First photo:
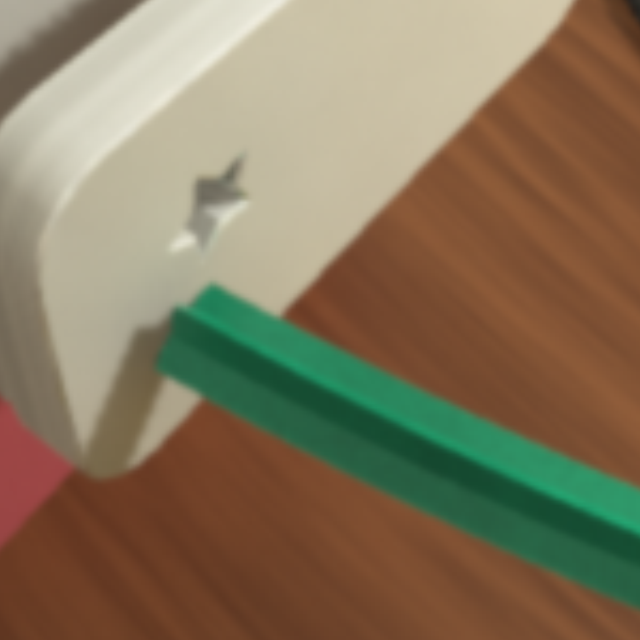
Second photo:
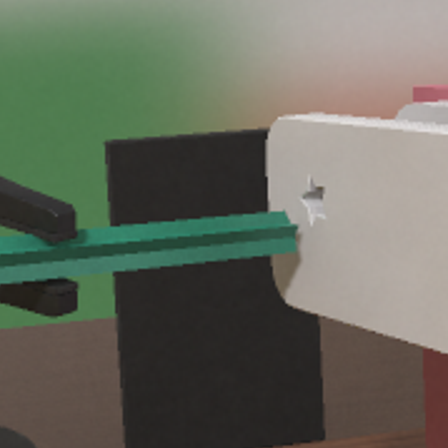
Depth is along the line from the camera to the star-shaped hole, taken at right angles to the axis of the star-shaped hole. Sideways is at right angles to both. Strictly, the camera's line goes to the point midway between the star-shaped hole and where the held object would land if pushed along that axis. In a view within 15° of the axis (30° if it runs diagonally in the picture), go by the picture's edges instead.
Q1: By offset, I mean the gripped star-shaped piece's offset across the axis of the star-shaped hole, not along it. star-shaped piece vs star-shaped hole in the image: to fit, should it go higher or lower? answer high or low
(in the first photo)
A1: high
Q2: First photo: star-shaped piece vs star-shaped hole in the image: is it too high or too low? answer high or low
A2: low
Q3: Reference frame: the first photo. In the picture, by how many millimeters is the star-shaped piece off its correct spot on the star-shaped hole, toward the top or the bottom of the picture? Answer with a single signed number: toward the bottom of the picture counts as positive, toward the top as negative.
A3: +9.8 mm
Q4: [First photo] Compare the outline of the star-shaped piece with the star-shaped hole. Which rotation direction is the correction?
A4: Counterclockwise
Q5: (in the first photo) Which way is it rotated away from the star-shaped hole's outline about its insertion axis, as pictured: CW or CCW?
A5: CW
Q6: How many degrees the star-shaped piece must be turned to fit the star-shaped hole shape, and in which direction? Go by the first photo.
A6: 8.1° counterclockwise
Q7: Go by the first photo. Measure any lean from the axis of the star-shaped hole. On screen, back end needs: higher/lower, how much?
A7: Lower, 6.4°
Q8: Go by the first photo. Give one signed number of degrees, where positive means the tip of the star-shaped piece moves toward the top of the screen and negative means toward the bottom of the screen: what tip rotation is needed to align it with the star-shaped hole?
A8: 6.4
